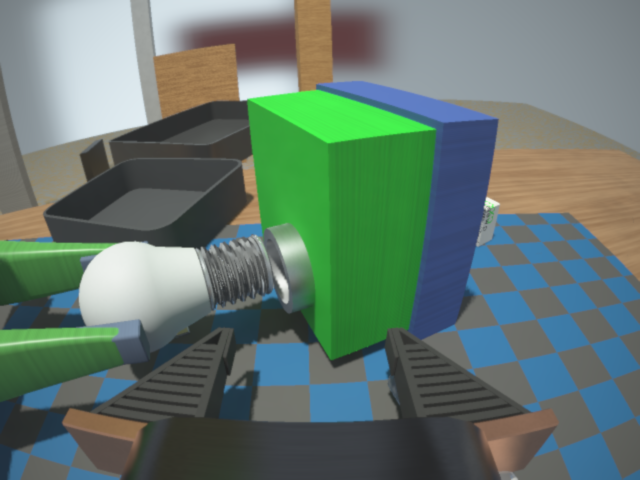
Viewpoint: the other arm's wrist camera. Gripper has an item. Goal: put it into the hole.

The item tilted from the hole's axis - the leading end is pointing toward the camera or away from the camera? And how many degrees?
6° away

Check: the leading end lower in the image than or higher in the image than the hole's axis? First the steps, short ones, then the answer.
Leading end at (262, 264), hole at (276, 271)
Gap along the axis ≈ 3.8 mm
Pushed straight in, it lands at (271, 261)
Its miss has a component of 10.7 px up in the image
Scale that way ≈ 2.48 px/mm
Offset = 10.7 / 2.48 = 4.3 mm
Answer: Higher

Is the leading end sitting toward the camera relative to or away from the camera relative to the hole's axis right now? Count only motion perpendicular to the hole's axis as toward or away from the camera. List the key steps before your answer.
Leading end at (262, 264), hole at (276, 271)
Gap along the axis ≈ 3.8 mm
Pushed straight in, it lands at (271, 261)
Its miss has a component of 2.7 px away from the camera
Scale that way ≈ 0.49 px/mm
Offset = 2.7 / 0.49 = 5.5 mm
Answer: Away

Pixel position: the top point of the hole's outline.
(268, 239)

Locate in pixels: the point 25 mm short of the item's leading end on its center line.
(203, 279)

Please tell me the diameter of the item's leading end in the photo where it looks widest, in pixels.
57

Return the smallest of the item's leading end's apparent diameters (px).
15

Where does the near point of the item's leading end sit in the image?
(270, 261)

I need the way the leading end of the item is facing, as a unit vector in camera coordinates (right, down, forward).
[0.89, -0.23, 0.40]

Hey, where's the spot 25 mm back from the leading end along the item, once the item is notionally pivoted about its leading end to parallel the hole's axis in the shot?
(203, 279)
